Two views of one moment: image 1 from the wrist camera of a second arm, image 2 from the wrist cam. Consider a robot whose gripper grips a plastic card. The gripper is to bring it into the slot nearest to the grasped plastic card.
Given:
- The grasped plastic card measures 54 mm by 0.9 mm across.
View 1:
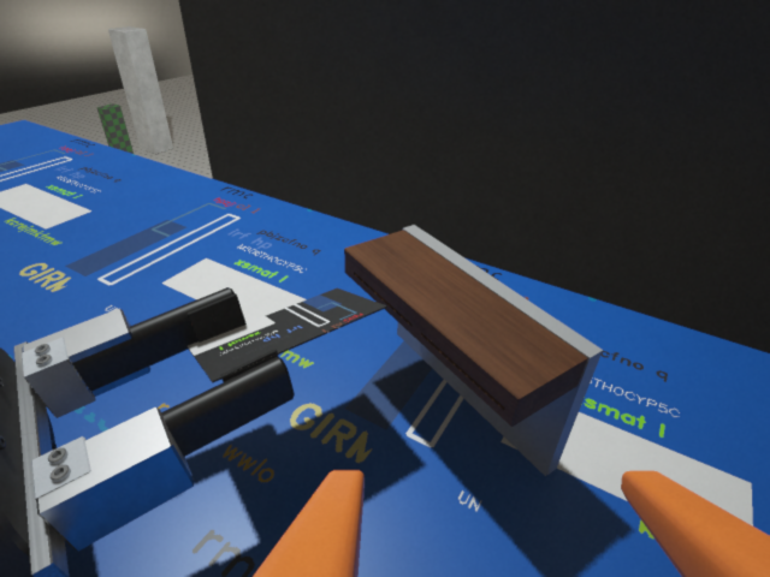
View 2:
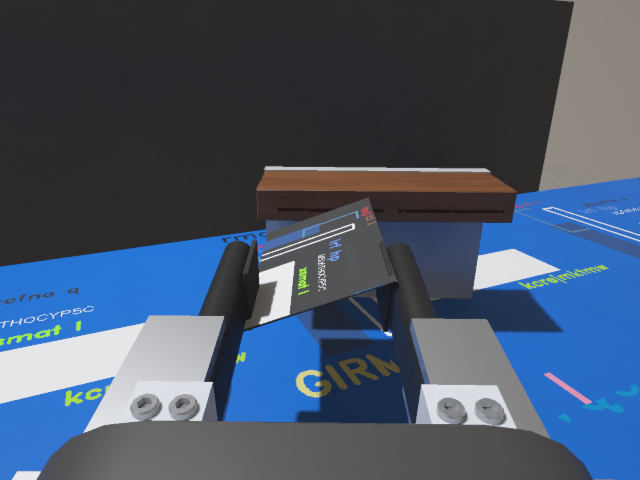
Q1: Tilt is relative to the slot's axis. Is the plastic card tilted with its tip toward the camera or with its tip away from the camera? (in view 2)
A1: It's tilted 1.9° with its tip toward the camera.

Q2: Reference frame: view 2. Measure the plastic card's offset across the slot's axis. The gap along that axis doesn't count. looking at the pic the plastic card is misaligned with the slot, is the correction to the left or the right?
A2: to the right

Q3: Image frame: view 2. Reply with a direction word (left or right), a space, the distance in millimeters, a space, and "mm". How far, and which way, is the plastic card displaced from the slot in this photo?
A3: left 6.8 mm

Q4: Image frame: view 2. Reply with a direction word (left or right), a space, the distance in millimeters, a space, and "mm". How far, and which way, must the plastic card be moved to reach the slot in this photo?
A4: right 6.8 mm

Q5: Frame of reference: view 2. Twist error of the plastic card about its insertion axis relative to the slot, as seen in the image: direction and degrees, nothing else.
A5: counterclockwise 21.2°

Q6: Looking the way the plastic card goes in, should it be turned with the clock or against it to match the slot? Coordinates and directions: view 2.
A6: With it

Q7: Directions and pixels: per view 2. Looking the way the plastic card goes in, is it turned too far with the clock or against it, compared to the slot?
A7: Against it

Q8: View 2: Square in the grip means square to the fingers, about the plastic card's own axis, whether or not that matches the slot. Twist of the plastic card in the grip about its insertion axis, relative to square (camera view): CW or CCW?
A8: CCW

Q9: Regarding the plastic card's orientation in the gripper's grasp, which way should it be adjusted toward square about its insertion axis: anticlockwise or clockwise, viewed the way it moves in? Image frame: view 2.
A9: Clockwise
